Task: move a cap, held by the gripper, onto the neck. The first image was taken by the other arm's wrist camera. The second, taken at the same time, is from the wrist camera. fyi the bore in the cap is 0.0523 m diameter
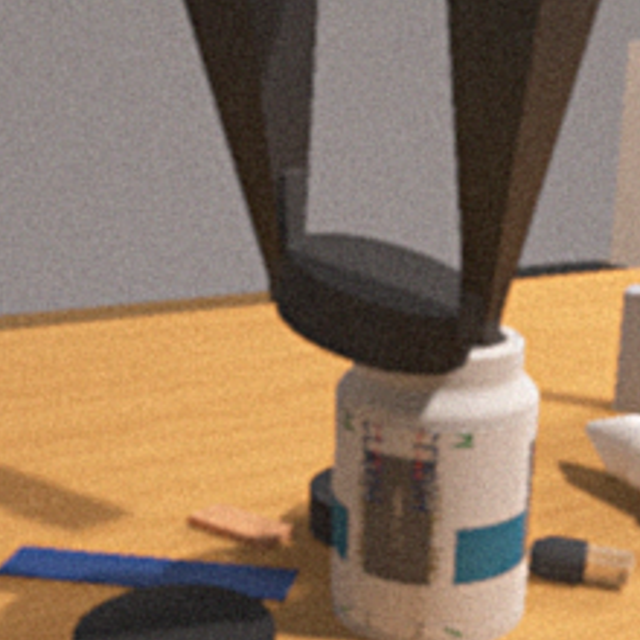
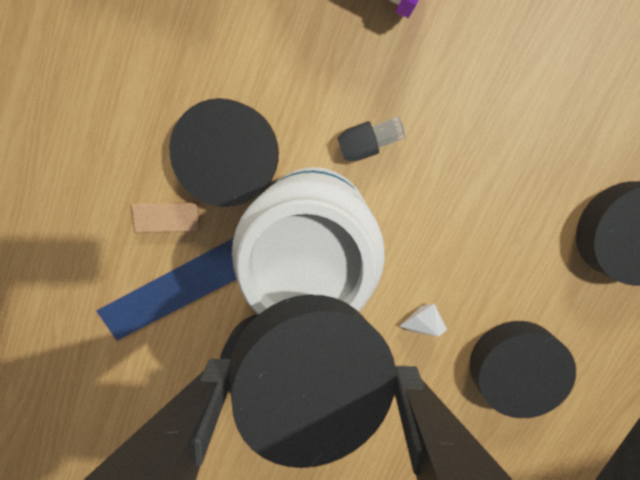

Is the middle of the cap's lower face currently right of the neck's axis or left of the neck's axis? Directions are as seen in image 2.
right
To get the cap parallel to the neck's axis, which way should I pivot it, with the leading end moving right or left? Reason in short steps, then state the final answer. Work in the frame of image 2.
Leading end at [306, 366]
10 mm back along its center line: [313, 381]
If it were straight, that would be at [304, 382]
The difference has a component of 8.0 px right
At about 2.97 px/mm, that's 8.0 / 2.97 = 2.7 mm
Its back end leans asin(2.7 / 10) = 16° that way, so its leading end points left
Answer: right
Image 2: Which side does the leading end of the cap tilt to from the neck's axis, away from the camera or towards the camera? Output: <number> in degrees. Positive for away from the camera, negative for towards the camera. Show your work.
Leading end at [306, 366]
10 mm back along its center line: [313, 381]
If it were straight, that would be at [304, 382]
The difference has a component of 1.9 px towards the camera
At about 2.63 px/mm, that's 1.9 / 2.63 = 0.7 mm
Its back end leans asin(0.7 / 10) = 4° that way, so its leading end points away from the camera
Answer: +4
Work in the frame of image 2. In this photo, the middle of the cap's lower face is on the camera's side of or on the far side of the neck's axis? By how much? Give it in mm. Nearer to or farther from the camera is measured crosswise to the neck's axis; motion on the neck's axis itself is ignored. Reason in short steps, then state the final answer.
Image 2: leading end at [306, 366], neck at [305, 270]
Image 1: leading end at [372, 329], neck at [438, 334]
Let g be the gap along the axis, d the offset away from image 2's camera, and s the offset to the right in image 2
s ≈ 4.3 mm
In image 2 it looks 34.0 mm out along the axis: 0.32 g + 0.95 d - 0.04 s = 34.0
In image 1 it looks 0.8 mm out along the axis: 0.97 g - 0.18 d - 0.15 s = 0.8
Solving: g = 7.7 mm, d = 33.4 mm
Answer: far side, 33.4 mm
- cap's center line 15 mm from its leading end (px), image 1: [387, 278]
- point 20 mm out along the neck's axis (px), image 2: [302, 290]
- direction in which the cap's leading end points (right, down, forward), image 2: [-0.25, -0.18, 0.95]
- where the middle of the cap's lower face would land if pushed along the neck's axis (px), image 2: [307, 355]
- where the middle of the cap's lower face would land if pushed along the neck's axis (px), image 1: [371, 356]
